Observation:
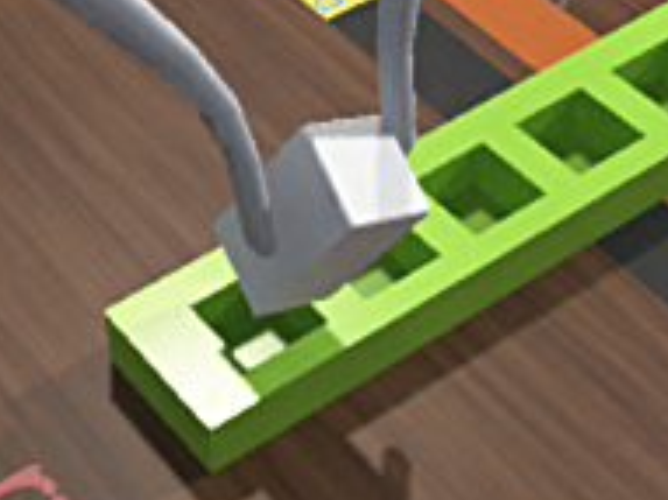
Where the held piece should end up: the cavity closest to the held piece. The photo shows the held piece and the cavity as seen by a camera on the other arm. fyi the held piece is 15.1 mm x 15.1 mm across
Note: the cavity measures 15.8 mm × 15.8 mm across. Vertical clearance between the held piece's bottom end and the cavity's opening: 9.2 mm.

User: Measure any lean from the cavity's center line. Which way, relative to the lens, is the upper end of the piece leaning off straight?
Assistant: Toward the lens

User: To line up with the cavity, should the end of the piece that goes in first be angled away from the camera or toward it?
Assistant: toward

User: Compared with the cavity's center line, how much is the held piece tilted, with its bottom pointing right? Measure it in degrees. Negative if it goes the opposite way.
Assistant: -30.2

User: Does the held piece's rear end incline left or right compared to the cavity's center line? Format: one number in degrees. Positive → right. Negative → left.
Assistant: +30.2

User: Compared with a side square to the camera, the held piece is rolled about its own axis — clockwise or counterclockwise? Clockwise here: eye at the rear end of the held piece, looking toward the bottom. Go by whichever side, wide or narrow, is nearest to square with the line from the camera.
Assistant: Clockwise

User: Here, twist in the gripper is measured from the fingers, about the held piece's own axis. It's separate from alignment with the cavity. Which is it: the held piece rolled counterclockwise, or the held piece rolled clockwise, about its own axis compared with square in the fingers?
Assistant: Clockwise

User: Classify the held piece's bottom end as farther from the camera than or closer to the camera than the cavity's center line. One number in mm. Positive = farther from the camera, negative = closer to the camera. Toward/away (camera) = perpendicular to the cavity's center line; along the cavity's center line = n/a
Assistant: +1.6

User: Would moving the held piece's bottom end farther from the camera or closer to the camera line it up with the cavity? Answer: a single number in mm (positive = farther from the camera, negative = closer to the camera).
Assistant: -1.6
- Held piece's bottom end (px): [270, 263]
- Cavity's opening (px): [258, 313]
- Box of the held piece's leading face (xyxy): [210, 211, 328, 318]
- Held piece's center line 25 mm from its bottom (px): [368, 168]
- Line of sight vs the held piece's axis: 44.9°
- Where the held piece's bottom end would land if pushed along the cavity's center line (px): [269, 306]
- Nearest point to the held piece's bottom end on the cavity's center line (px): [259, 271]
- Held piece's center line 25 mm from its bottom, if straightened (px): [274, 127]
